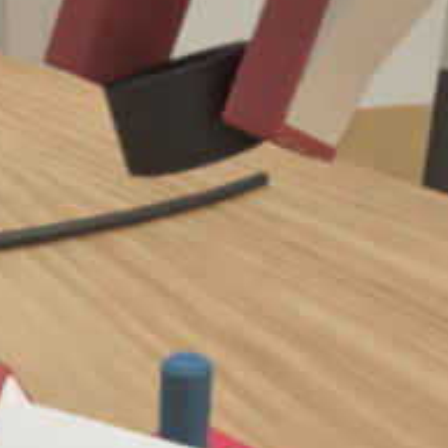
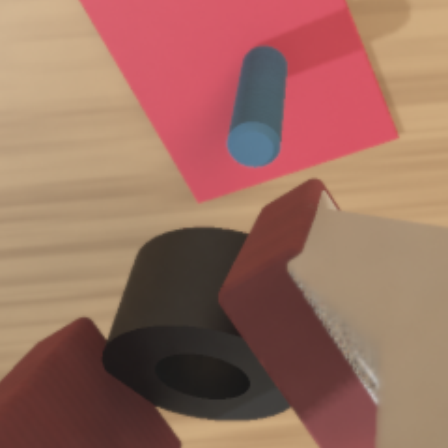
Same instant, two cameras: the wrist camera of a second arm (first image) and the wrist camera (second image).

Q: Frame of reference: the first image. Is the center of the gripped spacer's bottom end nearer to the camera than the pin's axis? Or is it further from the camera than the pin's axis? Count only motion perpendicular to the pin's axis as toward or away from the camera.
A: further
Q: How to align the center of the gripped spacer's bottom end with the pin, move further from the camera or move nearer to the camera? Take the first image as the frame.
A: nearer
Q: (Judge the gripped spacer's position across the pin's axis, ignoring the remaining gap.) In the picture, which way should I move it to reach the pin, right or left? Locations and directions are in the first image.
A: left
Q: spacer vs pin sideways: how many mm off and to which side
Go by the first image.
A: 1 mm, right
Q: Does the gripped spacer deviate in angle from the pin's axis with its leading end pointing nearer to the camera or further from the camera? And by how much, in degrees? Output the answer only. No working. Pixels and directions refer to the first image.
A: 0°
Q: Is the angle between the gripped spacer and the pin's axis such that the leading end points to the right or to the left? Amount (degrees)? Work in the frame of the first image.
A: 18° right
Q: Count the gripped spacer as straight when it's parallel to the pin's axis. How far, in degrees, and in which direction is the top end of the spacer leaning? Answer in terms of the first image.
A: 18° to the left
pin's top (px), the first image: (187, 359)
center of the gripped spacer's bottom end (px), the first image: (201, 152)
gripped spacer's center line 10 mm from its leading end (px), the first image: (185, 92)
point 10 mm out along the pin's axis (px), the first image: (189, 308)
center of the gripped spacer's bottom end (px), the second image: (226, 281)
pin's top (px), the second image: (253, 148)
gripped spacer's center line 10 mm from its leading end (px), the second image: (210, 345)
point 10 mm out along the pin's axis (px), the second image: (249, 179)
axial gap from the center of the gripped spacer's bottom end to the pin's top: 37 mm
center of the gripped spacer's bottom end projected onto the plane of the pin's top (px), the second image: (247, 142)
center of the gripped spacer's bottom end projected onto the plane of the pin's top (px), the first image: (191, 356)
